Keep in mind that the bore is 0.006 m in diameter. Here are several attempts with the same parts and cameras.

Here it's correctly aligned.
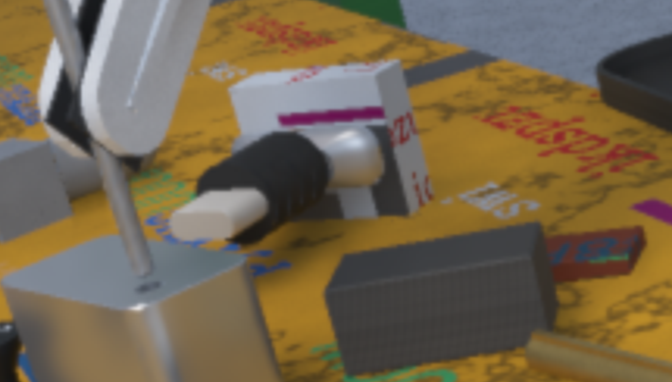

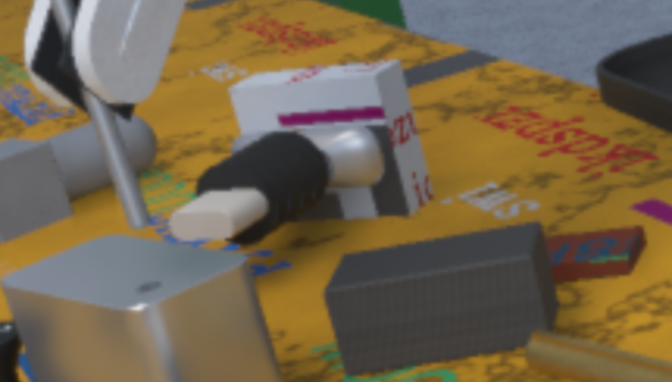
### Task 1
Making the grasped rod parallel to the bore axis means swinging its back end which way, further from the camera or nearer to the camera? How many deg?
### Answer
nearer, 9°
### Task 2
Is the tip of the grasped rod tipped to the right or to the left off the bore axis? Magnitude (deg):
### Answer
right, 1°
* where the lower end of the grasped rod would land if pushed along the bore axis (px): x=158, y=280
